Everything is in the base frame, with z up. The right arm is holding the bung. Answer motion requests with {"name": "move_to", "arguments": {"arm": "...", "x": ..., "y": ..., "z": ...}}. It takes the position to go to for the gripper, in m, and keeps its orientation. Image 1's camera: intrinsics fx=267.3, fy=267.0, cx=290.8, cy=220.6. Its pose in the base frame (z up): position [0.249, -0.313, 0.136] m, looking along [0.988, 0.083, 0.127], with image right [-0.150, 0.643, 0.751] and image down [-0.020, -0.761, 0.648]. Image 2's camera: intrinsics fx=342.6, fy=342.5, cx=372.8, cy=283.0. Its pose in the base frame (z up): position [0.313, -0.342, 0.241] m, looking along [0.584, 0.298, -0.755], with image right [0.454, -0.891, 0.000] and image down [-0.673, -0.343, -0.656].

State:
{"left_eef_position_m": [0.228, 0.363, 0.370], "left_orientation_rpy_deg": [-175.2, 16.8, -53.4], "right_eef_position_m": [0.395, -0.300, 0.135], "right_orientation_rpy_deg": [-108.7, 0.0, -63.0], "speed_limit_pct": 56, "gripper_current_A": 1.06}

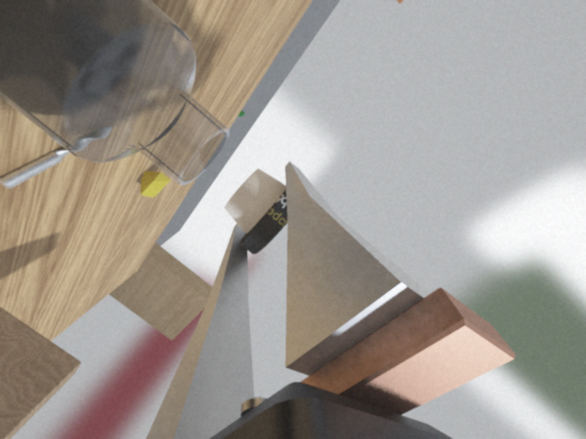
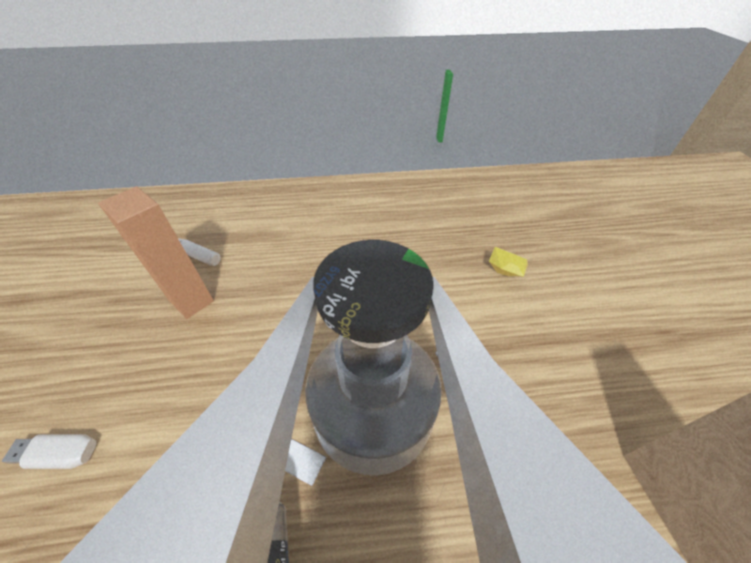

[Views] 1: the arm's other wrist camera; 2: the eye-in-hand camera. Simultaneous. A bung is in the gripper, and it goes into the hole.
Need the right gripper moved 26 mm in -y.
{"name": "move_to", "arguments": {"arm": "right", "x": 0.395, "y": -0.326, "z": 0.135}}
